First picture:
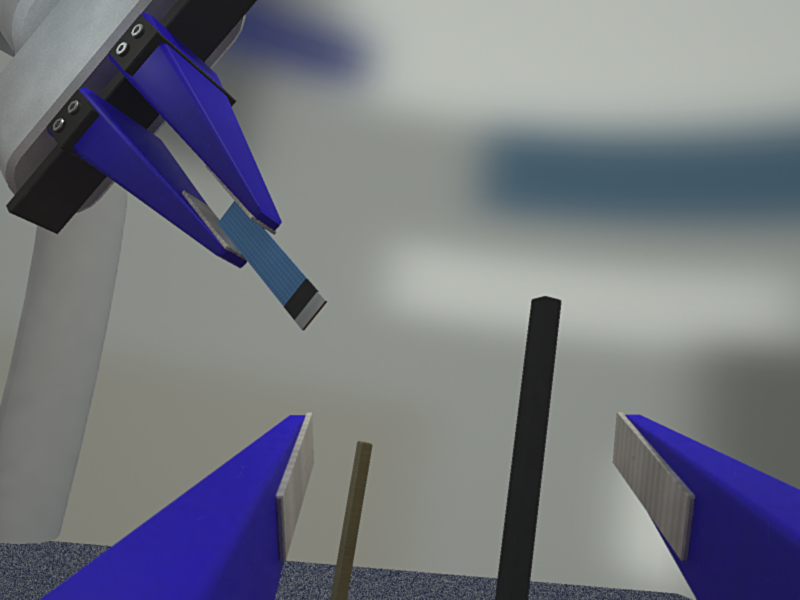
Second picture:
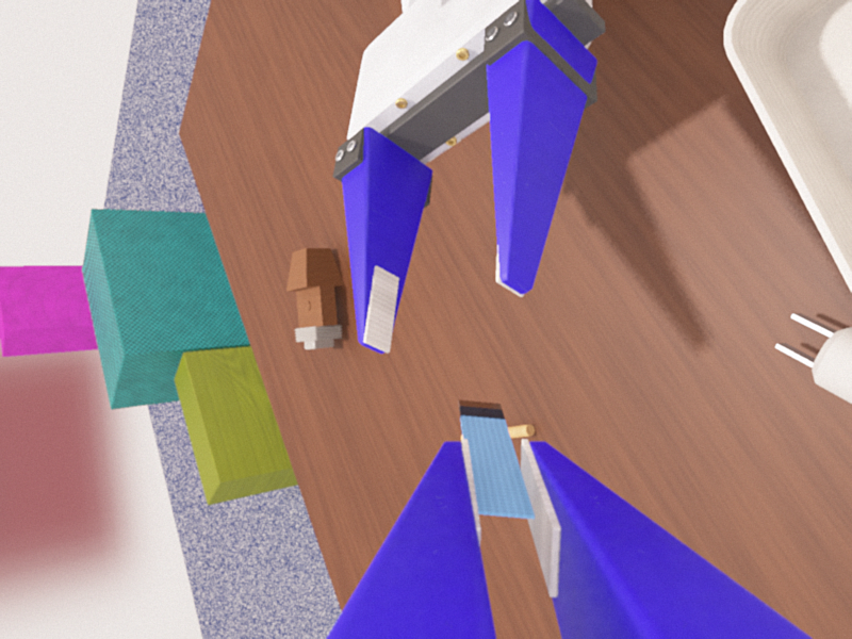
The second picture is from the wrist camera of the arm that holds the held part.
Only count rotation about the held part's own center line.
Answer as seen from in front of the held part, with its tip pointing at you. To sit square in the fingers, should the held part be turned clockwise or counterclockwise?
Clockwise
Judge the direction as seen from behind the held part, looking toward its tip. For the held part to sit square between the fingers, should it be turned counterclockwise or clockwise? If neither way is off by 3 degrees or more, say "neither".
Counterclockwise
